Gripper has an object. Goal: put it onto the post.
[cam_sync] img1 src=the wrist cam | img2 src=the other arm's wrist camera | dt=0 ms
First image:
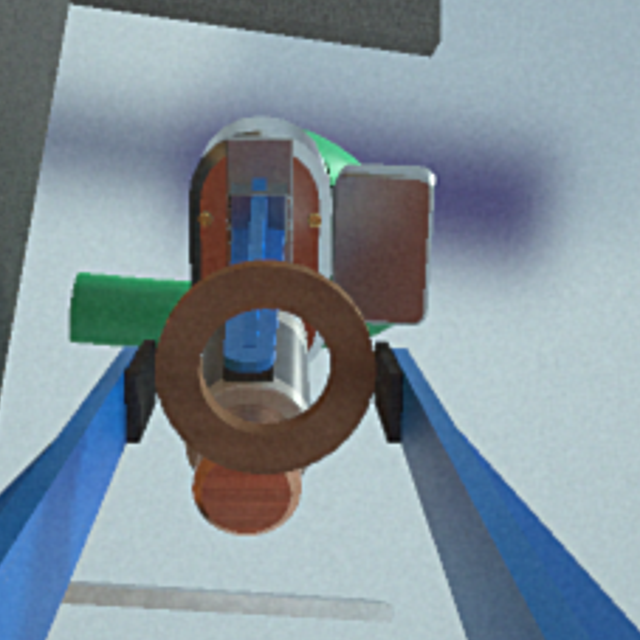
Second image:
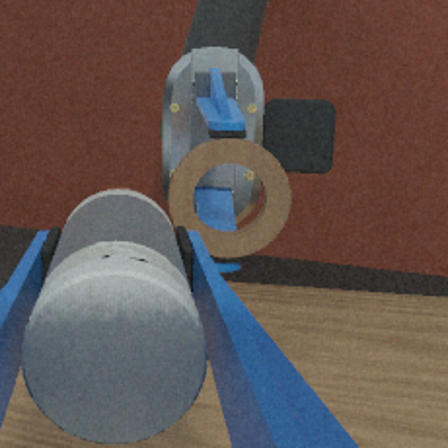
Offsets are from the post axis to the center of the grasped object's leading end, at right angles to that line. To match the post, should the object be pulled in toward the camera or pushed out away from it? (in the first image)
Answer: Pushed out
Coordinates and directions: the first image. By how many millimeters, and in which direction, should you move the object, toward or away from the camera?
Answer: 33 mm away from the camera
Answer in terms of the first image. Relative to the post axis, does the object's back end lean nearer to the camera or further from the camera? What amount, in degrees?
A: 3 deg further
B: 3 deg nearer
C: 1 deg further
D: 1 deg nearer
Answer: B
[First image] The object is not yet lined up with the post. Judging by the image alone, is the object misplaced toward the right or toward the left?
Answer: Toward the right
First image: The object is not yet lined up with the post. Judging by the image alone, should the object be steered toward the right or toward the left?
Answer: Toward the left
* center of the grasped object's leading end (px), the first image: (265, 363)
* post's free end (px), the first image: (246, 494)
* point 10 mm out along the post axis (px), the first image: (244, 524)
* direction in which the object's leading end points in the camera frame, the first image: [-0.04, -0.21, 0.98]
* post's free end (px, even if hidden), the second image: (119, 223)
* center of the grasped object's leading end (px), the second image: (229, 199)
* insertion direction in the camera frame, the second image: [0.01, 0.16, -0.99]
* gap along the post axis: 12 mm
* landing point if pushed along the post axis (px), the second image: (236, 209)
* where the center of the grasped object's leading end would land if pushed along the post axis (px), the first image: (266, 337)
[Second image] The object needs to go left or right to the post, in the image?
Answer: Left
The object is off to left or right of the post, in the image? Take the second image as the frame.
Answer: Right
